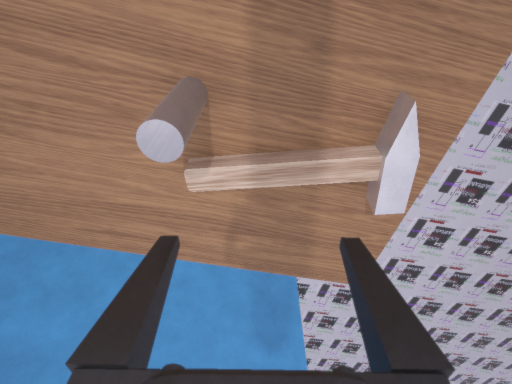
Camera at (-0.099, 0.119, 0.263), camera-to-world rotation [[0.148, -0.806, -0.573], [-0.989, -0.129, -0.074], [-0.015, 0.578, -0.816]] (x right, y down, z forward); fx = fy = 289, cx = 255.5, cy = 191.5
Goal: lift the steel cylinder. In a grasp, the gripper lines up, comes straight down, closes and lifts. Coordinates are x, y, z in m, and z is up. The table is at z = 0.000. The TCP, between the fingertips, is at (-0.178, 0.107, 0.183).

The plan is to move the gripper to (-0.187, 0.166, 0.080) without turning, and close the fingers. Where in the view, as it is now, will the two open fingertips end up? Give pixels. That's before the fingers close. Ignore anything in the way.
(126, 130) and (217, 130)

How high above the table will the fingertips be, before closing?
0.080 m

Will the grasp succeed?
Yes.

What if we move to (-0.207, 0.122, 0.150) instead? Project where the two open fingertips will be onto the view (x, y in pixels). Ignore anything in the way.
(164, 230) and (281, 231)
